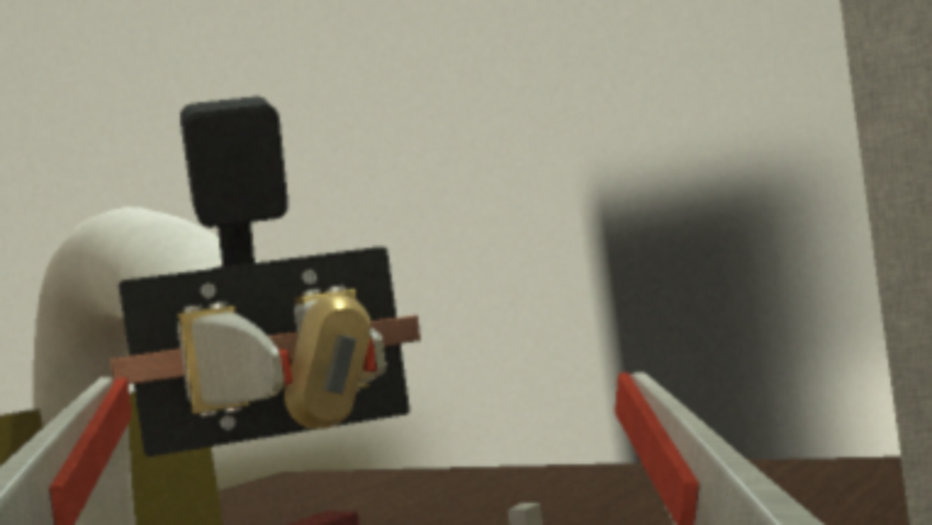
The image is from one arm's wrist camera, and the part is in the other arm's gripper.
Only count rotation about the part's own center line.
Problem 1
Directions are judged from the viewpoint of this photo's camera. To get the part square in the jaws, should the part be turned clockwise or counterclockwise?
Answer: Counterclockwise

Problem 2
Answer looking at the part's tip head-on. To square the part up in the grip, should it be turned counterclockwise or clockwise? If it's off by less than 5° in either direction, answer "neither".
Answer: Counterclockwise

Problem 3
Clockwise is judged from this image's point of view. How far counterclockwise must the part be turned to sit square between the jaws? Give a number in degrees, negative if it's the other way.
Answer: 22.9
